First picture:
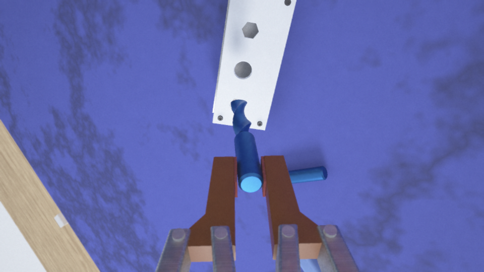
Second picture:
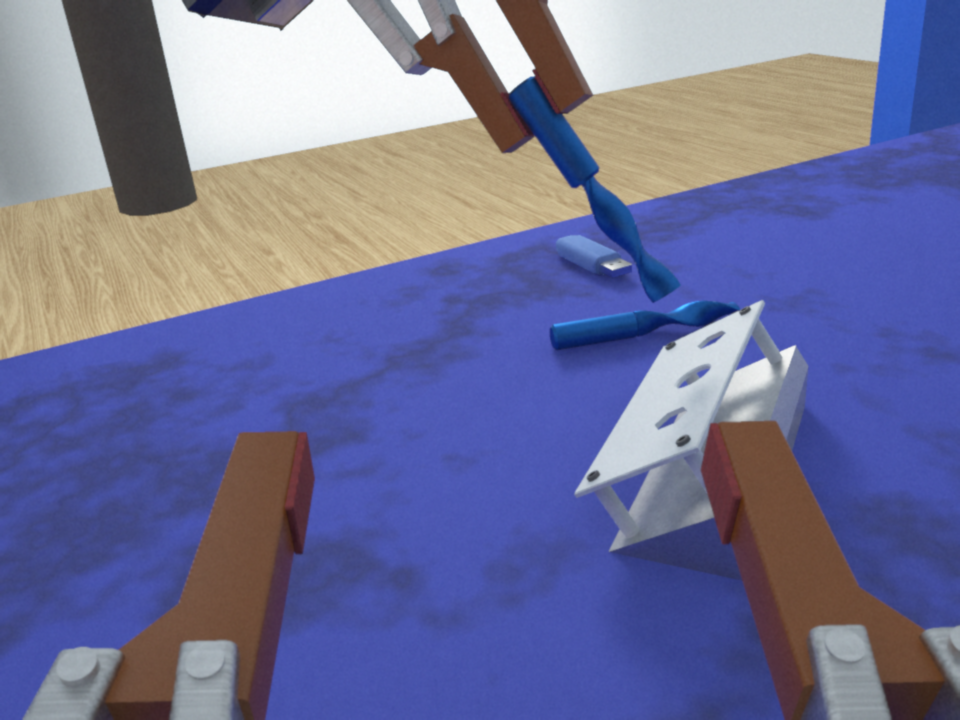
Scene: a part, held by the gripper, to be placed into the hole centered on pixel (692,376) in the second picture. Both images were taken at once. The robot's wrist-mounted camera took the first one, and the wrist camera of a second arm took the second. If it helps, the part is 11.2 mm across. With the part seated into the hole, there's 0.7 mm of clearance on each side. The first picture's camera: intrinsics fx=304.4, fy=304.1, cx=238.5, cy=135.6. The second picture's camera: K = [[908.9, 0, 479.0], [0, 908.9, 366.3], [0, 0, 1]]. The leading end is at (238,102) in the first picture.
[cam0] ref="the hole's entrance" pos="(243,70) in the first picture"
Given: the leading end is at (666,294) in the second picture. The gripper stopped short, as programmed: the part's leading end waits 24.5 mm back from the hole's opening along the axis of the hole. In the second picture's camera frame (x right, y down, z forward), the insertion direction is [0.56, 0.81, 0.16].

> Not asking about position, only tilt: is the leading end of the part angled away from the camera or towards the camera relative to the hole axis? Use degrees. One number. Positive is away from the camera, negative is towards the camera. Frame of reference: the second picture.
-2
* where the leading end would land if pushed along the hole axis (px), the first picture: (238,89)
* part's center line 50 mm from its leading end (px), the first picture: (245,143)
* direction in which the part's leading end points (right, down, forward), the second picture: [0.59, 0.80, 0.11]
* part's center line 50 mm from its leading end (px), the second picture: (579,169)
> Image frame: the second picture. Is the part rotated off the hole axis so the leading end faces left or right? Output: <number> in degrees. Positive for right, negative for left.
2
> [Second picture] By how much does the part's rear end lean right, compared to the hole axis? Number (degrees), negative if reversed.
-2
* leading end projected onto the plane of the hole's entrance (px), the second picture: (705,354)
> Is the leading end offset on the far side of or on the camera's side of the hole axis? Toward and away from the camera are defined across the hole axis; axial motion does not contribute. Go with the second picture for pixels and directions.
far side
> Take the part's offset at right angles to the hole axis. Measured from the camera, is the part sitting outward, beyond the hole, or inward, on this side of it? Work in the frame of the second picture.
Outward
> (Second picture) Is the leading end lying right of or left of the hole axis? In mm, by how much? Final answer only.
right, 7.3 mm
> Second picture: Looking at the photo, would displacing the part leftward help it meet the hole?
Yes
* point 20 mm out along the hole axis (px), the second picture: (659,325)
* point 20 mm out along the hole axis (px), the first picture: (244,79)
